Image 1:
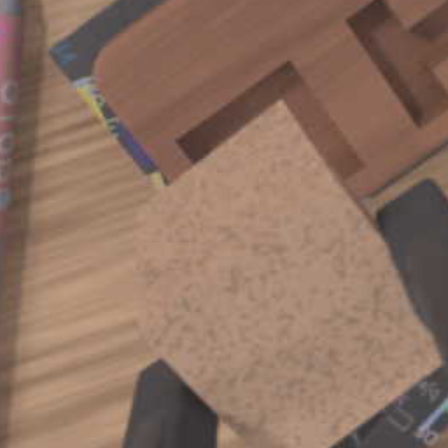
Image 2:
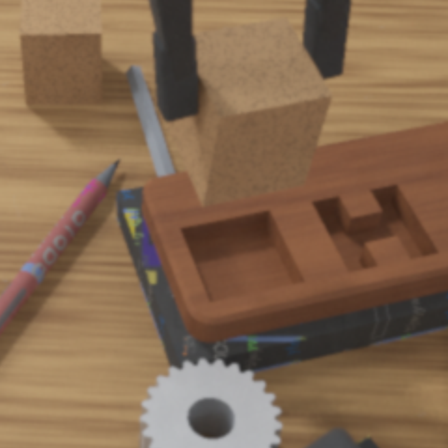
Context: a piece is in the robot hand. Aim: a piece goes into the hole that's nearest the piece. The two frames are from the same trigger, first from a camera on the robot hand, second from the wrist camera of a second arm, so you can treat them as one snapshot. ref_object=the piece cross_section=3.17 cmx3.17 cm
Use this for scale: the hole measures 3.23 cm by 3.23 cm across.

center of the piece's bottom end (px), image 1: (262, 218)
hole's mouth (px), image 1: (272, 153)
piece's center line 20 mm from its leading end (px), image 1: (284, 275)
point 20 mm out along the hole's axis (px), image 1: (284, 184)
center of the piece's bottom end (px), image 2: (234, 156)
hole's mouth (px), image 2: (241, 254)
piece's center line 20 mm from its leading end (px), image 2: (245, 108)
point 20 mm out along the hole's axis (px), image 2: (248, 214)
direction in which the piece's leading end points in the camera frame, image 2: [-0.04, 0.56, 0.82]
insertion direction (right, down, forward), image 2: [0.00, 0.61, 0.79]
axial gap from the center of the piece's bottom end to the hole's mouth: 41 mm
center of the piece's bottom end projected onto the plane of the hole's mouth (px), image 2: (221, 244)
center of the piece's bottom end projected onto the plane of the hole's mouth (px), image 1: (241, 147)
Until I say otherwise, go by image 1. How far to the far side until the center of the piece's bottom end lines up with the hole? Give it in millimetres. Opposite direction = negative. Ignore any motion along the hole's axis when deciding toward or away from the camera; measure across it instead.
4
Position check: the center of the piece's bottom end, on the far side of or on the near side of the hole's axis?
near side
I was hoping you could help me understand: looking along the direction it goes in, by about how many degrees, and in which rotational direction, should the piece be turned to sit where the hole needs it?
1.8° clockwise
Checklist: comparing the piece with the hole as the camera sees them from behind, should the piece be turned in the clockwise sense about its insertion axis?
Yes
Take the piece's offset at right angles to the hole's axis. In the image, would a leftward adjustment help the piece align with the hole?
No
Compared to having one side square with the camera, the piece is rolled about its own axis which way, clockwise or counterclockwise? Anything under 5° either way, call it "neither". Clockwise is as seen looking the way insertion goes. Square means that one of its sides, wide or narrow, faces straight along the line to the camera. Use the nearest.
counterclockwise
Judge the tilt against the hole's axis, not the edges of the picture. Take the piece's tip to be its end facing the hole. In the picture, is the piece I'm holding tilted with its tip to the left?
Yes
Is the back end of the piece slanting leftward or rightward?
It slants rightward.
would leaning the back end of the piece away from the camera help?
no
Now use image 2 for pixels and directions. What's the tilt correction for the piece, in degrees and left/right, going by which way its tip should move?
2.7° right
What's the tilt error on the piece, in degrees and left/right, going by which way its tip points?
2.7° left
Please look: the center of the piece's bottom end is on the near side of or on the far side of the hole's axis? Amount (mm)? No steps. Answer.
far side, 3 mm
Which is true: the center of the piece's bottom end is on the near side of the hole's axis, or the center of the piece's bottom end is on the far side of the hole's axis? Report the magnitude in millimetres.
far side, 3 mm
